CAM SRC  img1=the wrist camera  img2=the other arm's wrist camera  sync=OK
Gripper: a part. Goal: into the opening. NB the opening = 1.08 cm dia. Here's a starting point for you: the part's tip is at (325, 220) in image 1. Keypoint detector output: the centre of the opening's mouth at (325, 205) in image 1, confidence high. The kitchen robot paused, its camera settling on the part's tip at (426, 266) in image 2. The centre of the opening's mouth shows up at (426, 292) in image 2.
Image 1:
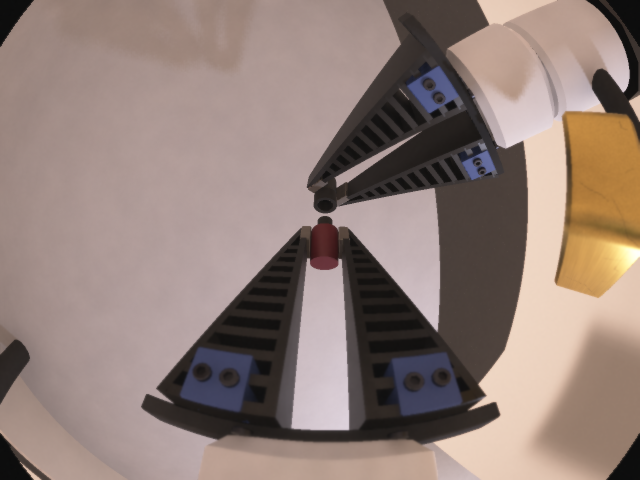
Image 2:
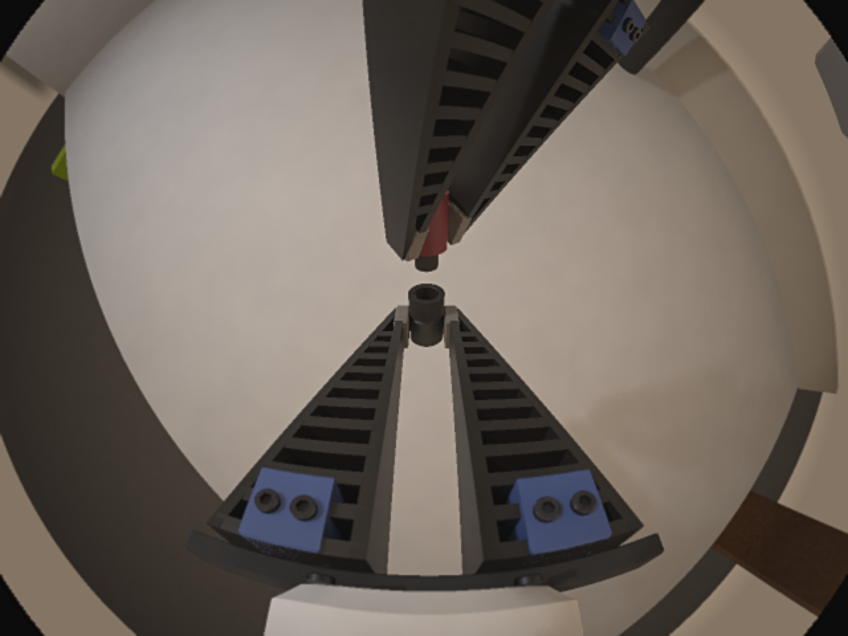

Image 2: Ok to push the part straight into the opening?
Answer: Yes. It's lined up and straight, so push it straight in.
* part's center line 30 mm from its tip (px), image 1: (324, 260)
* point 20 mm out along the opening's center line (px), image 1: (324, 228)
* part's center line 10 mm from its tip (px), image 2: (426, 244)
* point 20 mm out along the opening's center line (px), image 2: (426, 251)
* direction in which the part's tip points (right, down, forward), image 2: [0.01, 0.79, 0.61]
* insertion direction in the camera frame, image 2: [0.01, 0.79, 0.61]
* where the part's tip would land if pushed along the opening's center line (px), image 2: (426, 292)
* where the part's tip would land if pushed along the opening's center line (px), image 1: (325, 205)
